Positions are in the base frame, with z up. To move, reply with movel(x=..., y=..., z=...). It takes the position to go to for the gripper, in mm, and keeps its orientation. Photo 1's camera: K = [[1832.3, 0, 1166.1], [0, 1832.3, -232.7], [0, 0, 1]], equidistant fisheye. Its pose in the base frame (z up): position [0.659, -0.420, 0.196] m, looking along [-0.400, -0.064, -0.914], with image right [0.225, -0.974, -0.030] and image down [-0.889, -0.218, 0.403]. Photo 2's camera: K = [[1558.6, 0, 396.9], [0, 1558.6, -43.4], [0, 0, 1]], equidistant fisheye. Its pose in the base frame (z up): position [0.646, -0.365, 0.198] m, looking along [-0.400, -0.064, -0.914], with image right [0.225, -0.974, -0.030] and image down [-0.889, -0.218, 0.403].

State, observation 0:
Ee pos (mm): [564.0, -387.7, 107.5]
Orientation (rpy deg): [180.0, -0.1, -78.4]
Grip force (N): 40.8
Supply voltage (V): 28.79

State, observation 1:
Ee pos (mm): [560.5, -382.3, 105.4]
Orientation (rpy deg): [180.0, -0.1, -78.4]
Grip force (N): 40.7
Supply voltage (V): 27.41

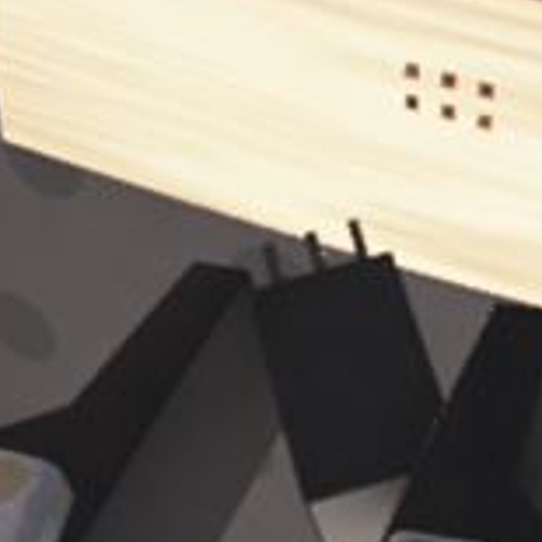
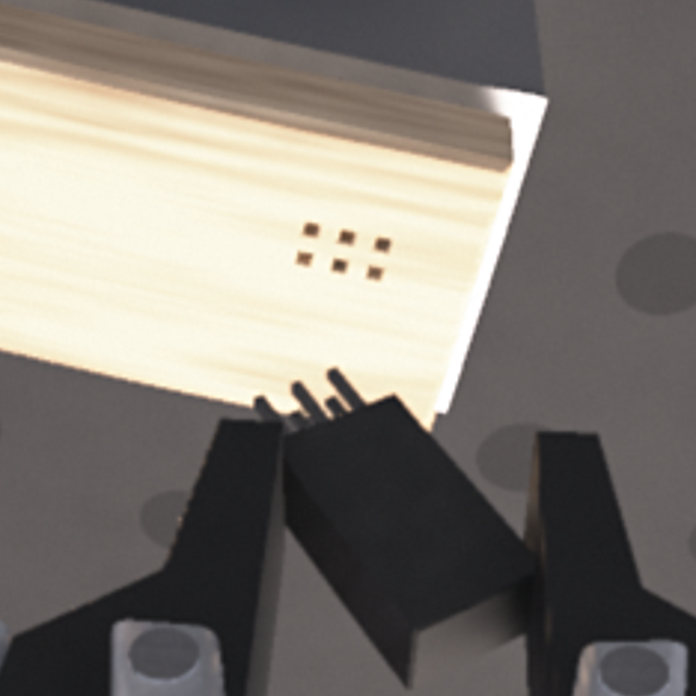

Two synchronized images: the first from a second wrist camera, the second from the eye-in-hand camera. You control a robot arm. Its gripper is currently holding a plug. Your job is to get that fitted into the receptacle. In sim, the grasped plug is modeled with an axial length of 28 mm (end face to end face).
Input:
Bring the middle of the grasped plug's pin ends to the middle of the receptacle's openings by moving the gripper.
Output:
movel(x=560.9, y=-385.0, z=82.7)
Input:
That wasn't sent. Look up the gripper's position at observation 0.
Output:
[564.0, -387.7, 107.5]
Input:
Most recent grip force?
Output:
40.7 N
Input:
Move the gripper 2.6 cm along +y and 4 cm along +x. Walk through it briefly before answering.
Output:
Now at [560.5, -382.3, 105.4]
Move by [40.0, 26.0, 0.0]
x: 560.5 + 40.0 = 600.5
y: -382.3 + 26.0 = -356.3
z: 105.4 + 0.0 = 105.4
Answer: movel(x=600.5, y=-356.3, z=105.4)
